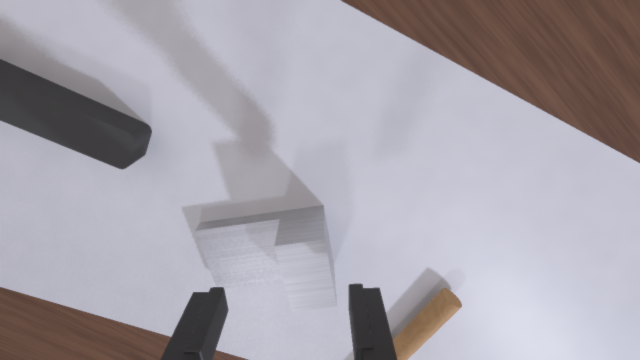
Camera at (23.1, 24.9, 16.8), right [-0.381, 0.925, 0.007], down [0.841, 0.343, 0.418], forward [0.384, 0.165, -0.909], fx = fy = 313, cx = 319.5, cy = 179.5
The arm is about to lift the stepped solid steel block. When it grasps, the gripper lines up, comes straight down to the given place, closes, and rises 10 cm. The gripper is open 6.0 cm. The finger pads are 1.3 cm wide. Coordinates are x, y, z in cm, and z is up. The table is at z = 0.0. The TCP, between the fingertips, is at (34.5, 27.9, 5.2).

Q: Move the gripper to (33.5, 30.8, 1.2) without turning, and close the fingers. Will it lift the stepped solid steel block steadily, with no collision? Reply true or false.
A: false
